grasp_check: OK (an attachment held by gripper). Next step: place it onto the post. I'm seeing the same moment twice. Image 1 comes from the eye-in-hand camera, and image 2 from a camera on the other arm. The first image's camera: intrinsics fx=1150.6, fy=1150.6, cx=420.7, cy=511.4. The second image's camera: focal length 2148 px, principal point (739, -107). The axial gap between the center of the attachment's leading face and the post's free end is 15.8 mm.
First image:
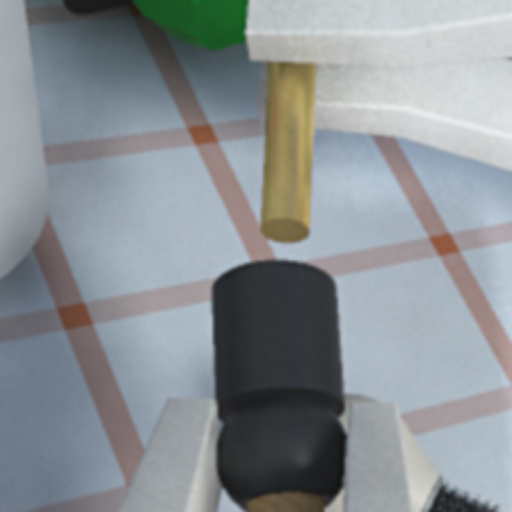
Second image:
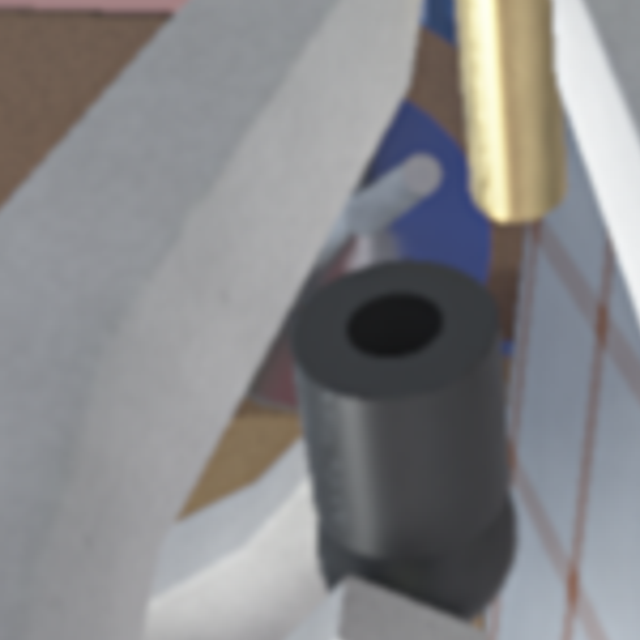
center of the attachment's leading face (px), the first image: (274, 288)
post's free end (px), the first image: (285, 231)
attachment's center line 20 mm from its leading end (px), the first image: (281, 421)
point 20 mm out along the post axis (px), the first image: (279, 349)
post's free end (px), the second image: (520, 187)
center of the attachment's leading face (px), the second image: (394, 324)
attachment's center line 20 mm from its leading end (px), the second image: (413, 494)
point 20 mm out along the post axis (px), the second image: (532, 357)
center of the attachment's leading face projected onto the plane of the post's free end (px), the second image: (378, 188)
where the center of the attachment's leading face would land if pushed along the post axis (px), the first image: (279, 190)

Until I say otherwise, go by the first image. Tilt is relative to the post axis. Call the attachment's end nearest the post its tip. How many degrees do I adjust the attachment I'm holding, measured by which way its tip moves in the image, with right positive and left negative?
5°

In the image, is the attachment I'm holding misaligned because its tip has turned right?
No

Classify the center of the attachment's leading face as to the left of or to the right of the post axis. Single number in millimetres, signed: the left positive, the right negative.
1

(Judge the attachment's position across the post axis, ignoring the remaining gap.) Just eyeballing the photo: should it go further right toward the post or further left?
It should go further right.

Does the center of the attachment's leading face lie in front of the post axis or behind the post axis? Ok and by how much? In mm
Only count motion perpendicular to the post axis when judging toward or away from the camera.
11 mm in front

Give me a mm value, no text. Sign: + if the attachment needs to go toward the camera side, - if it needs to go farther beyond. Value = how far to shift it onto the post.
-11
